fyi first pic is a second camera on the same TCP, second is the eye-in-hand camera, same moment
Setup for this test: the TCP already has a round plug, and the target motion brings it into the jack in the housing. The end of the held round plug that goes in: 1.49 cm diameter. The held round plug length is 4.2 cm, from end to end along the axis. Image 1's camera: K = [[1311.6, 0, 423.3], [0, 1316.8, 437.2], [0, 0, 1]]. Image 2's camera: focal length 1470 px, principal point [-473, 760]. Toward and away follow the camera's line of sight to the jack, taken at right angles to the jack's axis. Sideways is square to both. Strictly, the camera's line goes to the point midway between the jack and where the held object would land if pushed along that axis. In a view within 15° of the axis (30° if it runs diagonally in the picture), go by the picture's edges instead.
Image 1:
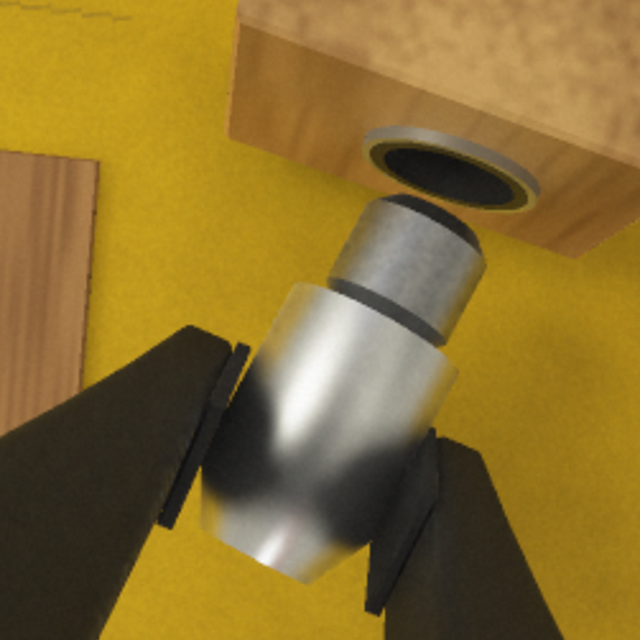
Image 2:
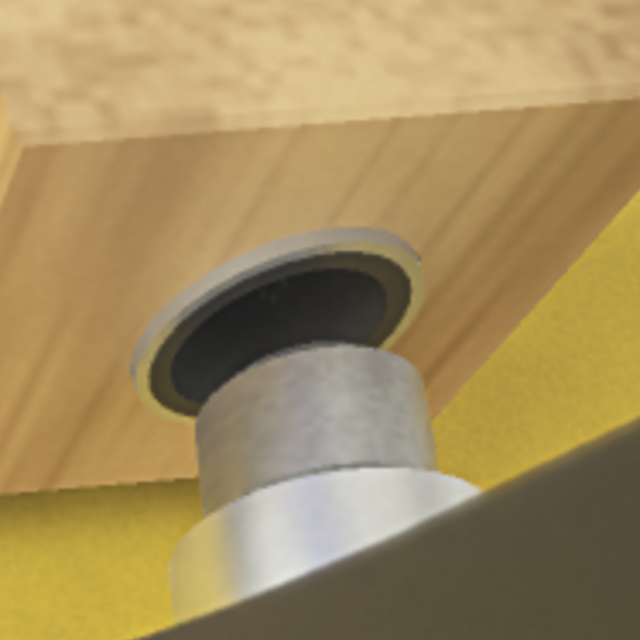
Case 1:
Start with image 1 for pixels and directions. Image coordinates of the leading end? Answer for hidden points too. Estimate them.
[435, 219]
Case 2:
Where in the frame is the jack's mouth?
[448, 177]
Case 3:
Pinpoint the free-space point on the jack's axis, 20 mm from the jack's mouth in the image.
[396, 348]
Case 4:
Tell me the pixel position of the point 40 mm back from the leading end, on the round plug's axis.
[261, 543]
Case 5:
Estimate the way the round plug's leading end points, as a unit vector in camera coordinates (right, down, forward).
[0.46, -0.88, 0.11]
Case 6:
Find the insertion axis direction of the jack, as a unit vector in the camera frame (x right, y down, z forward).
[0.29, -0.95, 0.10]
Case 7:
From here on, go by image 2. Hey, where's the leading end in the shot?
[302, 389]
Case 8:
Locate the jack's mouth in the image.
[276, 340]
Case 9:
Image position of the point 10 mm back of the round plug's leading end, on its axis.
[319, 504]
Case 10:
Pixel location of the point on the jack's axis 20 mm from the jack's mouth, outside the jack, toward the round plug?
[365, 567]
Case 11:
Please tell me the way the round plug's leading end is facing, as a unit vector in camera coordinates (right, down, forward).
[0.09, -0.91, 0.40]
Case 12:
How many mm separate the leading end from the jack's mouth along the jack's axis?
5.2 mm
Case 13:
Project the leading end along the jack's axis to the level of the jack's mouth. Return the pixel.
[280, 333]
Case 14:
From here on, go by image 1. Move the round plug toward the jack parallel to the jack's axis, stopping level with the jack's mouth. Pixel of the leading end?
[449, 175]
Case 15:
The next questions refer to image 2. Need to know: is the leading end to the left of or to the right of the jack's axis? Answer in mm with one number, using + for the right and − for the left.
0.4
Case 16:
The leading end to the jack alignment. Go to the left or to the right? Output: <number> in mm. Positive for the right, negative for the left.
-0.4
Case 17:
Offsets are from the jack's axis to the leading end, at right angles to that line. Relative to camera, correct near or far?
Far
